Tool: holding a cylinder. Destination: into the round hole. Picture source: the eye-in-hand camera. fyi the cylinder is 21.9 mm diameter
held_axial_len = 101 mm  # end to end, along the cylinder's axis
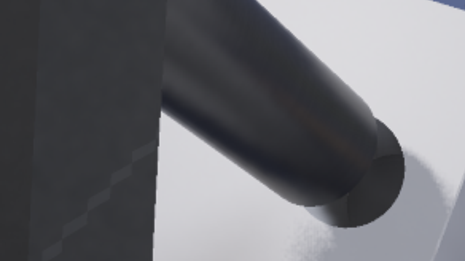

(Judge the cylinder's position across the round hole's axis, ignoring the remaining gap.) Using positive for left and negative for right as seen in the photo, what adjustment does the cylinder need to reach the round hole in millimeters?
+0.8 mm
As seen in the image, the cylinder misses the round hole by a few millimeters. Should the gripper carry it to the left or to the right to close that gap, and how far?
To the left, 0.8 mm
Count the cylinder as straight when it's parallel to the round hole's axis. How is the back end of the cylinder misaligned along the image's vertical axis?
Tilted up
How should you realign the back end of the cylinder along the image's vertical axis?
Tilt it down
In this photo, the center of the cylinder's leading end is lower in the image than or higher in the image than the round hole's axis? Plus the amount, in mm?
lower, 0.2 mm
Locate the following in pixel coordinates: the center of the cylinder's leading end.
[319, 145]
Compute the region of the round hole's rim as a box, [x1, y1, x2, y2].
[290, 110, 405, 228]
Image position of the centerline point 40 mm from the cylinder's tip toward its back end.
[191, 40]
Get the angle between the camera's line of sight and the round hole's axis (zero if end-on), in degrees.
18°
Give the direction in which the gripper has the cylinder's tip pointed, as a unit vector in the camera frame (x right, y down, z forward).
[0.55, 0.51, 0.66]
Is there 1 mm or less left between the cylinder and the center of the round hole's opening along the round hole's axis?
no
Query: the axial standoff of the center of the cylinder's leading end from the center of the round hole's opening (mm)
21.3 mm
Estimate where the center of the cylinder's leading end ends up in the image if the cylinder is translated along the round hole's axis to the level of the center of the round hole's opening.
[350, 169]
